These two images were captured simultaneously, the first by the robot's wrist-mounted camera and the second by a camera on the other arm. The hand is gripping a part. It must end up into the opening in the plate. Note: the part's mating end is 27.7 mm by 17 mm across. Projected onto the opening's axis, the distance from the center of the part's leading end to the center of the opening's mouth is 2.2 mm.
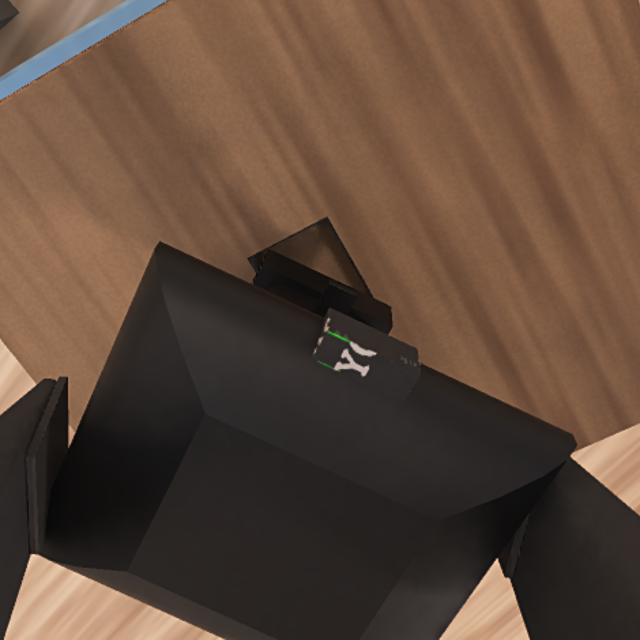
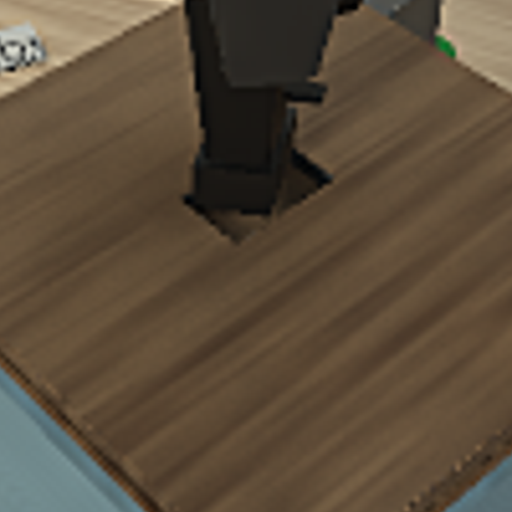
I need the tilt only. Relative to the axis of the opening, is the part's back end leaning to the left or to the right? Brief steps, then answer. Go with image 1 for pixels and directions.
Tip at (312, 309)
50 mm back along its center line: (291, 446)
If it were straight, that would be at (334, 468)
The difference has a component of 39.3 px to the left
At about 6.75 px/mm, that's 39.3 / 6.75 = 5.8 mm
Its back end leans asin(5.8 / 50) = 7° that way, so its tip points to the right
=> left
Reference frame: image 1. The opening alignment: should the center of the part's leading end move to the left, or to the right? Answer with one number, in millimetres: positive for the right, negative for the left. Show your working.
Tip at (312, 309), opening at (320, 293)
Gap along the axis ≈ 2.2 mm
Pushed straight in, it lands at (311, 304)
Its miss has a component of 10.3 px to the left
Scale that way ≈ 4.76 px/mm
Offset = 10.3 / 4.76 = 2.2 mm
=> +2.2
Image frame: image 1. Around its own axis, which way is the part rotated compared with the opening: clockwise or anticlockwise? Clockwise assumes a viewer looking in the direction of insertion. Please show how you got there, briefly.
Across its tip, its midline runs from (255, 282) to (369, 335)
Matched to the opening, that would run from (282, 256) to (341, 360)
So it's rolled about 36° anticlockwise
=> anticlockwise
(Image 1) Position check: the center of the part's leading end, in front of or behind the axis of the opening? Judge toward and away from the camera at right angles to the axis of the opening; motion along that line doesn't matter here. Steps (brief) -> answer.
Image 1: tip at (312, 309), opening at (320, 293)
Image 2: tip at (245, 177), opening at (258, 188)
Let g be the gap along the axis, d the offset away from image 1's camera, and s the offset to the right in image 1
s ≈ -2.2 mm
In image 1 it looks 2.9 mm out along the axis: 0.46 g + 0.89 d + 0.01 s = 2.9
In image 2 it looks 2.4 mm out along the axis: 0.73 g - 0.25 d - 0.64 s = 2.4
Solving: g = 2.1 mm, d = 2.2 mm
=> behind
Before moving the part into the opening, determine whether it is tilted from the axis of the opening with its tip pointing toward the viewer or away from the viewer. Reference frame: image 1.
away
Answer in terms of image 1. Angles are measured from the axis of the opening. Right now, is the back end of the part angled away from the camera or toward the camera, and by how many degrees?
Toward the camera, 5 degrees
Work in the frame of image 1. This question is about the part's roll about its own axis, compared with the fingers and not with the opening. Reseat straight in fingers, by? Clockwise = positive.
-20°
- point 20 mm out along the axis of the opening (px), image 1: (328, 342)
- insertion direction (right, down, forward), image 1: [-0.02, -0.38, 0.92]
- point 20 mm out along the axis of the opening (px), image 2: (257, 117)
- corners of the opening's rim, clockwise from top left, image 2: (182, 198), (278, 139), (332, 178), (236, 241)
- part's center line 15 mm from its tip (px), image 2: (246, 118)
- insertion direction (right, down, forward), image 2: [0.01, 0.67, 0.74]
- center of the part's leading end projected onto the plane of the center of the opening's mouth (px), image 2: (245, 184)
